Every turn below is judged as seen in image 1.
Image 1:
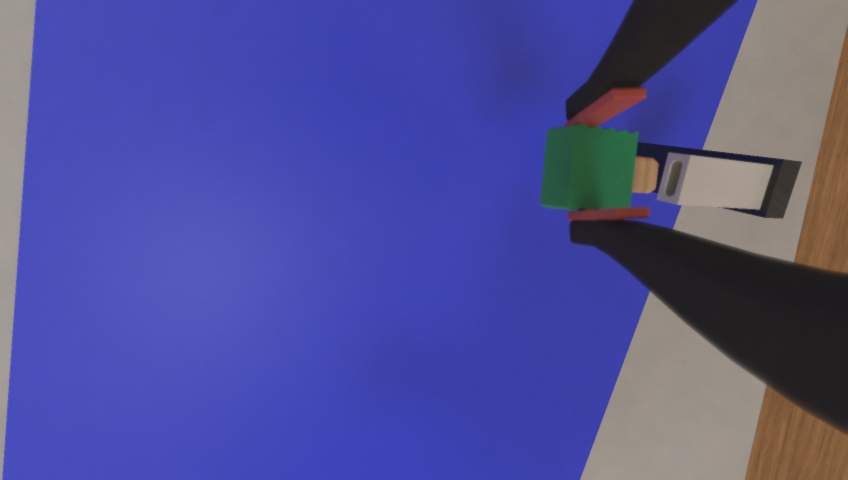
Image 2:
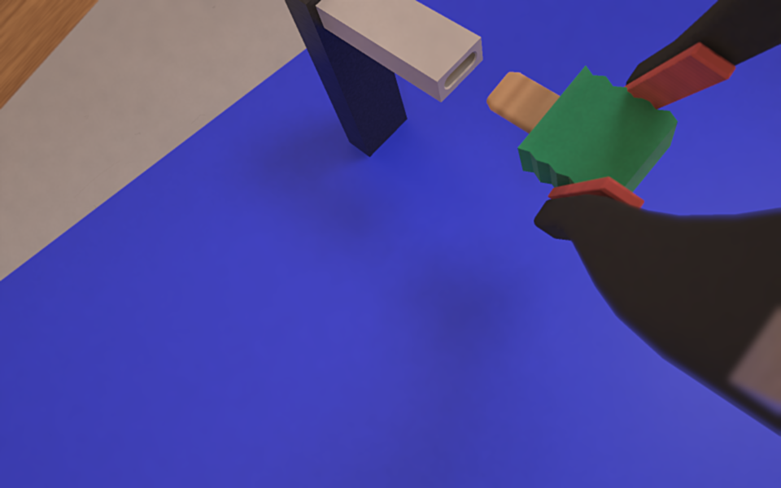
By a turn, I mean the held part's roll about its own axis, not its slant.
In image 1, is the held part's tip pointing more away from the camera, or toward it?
away
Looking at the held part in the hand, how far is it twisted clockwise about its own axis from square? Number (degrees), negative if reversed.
+6.4
